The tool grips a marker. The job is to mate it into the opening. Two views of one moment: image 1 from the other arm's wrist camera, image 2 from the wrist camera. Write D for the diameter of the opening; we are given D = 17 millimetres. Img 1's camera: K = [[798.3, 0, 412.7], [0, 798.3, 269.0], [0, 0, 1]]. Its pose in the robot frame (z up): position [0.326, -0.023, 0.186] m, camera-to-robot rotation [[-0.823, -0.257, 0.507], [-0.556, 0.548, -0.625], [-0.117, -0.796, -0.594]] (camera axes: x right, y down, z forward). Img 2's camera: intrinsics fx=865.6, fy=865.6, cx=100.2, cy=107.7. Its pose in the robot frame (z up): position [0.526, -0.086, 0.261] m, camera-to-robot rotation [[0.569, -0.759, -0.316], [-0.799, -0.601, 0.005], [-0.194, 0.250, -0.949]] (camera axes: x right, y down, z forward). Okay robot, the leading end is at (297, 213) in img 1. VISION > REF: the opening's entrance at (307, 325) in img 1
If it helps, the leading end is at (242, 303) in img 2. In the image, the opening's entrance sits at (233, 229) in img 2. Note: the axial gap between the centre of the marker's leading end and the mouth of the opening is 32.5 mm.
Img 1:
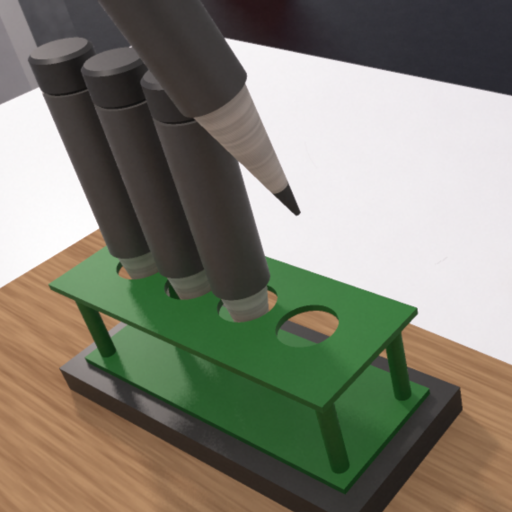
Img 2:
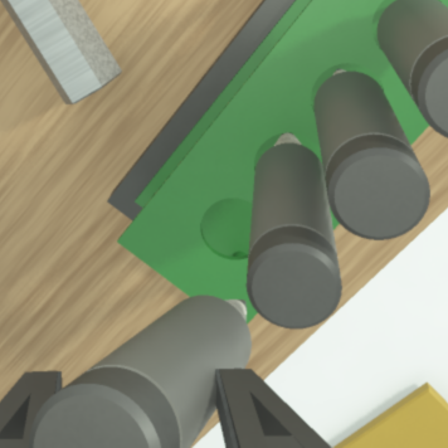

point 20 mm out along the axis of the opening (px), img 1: (291, 264)
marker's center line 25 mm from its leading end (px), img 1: (244, 136)
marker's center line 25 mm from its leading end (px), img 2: (220, 326)
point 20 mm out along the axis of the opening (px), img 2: (229, 262)
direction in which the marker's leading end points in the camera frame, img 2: [0.33, 0.03, 0.94]
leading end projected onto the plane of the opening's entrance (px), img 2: (247, 244)
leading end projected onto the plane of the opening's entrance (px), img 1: (322, 315)
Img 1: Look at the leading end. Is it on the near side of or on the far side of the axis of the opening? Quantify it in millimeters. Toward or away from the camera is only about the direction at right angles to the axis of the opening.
far side, 2.6 mm
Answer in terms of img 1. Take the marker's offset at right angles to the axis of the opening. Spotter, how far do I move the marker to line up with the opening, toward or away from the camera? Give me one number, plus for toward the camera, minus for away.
+2.6 mm
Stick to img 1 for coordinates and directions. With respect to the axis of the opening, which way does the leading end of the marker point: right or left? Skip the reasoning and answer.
right
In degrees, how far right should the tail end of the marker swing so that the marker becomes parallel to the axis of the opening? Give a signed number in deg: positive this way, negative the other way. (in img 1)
+17
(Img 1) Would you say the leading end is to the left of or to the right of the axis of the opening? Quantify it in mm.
right, 4.6 mm
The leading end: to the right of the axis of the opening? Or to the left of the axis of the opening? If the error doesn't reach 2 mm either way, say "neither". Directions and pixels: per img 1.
right
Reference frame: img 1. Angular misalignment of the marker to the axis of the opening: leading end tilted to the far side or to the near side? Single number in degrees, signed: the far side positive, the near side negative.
+5
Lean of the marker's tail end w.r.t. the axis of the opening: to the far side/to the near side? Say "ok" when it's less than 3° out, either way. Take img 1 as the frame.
near side
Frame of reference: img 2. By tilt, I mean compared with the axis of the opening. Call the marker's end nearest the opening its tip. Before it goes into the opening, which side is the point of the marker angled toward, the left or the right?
It's angled toward the right.
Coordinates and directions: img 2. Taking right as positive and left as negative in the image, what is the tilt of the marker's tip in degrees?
9°
